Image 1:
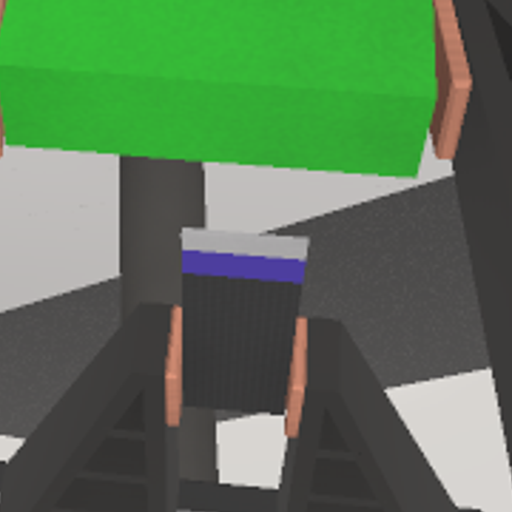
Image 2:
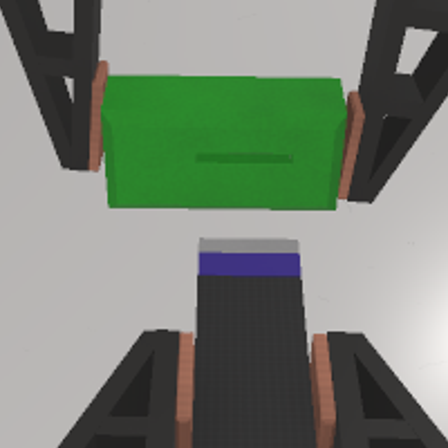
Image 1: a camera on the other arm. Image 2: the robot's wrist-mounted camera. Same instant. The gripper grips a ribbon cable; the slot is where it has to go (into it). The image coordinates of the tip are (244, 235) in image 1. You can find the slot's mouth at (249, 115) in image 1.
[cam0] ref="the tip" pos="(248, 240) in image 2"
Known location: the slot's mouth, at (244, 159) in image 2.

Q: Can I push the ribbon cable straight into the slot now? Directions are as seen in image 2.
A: Yes. It's lined up and straight, so push it straight in.
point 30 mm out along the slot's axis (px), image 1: (240, 253)
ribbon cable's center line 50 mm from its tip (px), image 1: (233, 401)
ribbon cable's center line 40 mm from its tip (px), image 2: (253, 412)
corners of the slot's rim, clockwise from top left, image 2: (197, 154), (291, 155), (291, 164), (197, 163)
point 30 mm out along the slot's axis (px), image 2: (246, 256)
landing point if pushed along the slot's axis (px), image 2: (246, 159)
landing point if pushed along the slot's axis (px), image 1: (252, 115)

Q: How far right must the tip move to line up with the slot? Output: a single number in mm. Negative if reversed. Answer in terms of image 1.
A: -0.4

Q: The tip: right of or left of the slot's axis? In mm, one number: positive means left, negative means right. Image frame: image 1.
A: -0.4
